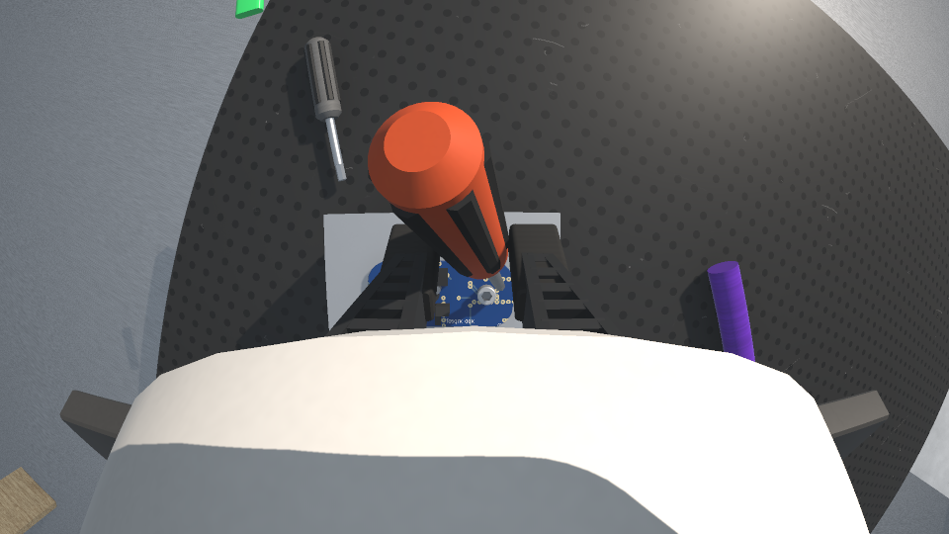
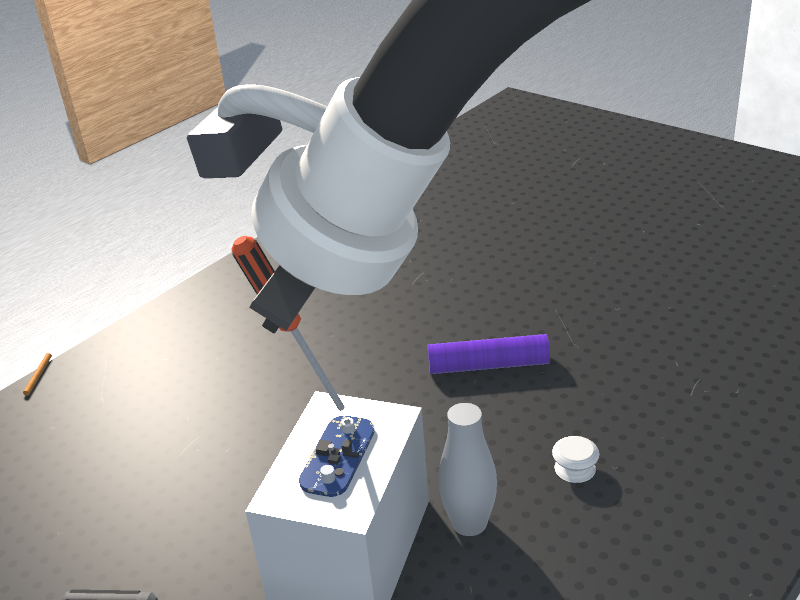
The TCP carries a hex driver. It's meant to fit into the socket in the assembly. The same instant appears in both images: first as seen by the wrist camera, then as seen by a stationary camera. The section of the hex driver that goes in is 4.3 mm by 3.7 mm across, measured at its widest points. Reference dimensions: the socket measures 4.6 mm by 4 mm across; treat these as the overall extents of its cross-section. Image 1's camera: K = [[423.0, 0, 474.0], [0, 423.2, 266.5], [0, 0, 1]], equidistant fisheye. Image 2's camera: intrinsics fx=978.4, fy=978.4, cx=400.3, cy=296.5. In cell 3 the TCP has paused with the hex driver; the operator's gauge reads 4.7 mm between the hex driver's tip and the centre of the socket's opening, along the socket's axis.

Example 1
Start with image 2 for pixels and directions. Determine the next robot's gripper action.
Swing the hex driver's rear end 18° to the right, pivoting on its tip. Shift the hex driver 2.2 mm to the right and 6.9 mm toward the viewer. Then guide it straight in.
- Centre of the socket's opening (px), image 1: (486, 296)
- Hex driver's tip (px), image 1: (500, 286)
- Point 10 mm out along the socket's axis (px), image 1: (487, 301)
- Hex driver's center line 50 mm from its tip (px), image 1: (488, 265)
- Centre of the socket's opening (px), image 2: (347, 421)
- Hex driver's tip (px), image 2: (341, 408)
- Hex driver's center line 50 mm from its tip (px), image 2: (305, 348)
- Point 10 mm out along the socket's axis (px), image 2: (345, 408)
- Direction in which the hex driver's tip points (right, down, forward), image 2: [0.38, 0.74, 0.55]
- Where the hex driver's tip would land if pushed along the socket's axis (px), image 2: (342, 414)
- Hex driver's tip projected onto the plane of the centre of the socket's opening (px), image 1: (499, 284)
